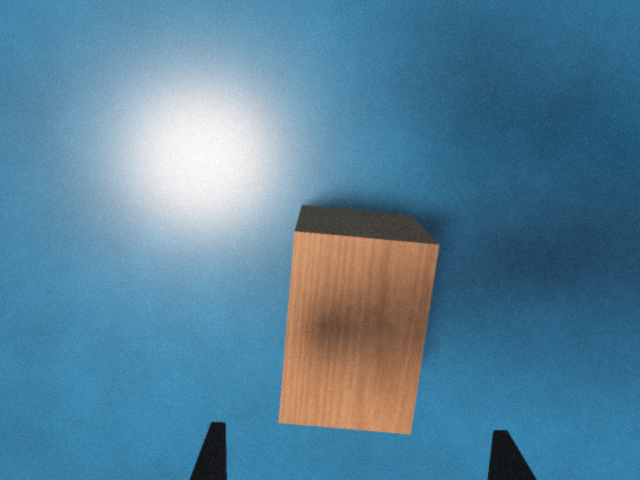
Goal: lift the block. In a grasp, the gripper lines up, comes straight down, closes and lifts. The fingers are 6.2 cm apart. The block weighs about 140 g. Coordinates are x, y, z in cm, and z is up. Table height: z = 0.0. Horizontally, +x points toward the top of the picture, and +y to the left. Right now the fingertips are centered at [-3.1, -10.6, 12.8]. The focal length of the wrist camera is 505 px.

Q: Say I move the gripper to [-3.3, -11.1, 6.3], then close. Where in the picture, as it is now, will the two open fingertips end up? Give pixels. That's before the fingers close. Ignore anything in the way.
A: [272, 349] and [443, 353]

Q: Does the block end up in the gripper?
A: No.
